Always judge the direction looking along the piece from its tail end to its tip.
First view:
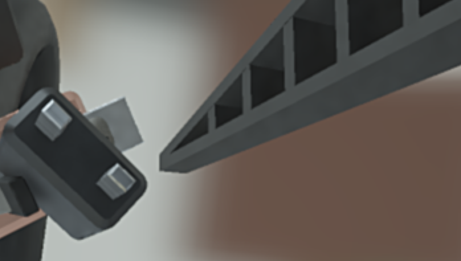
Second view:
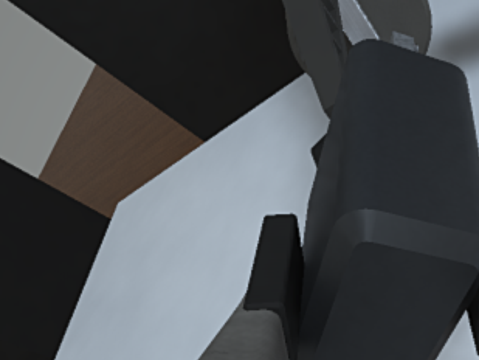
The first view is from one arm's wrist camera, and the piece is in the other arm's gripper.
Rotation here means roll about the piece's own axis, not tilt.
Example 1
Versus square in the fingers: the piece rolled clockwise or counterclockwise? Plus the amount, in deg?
Clockwise, 19 degrees

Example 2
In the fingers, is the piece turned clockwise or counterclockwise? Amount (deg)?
Clockwise, 19 degrees

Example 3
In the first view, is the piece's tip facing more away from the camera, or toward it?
Toward
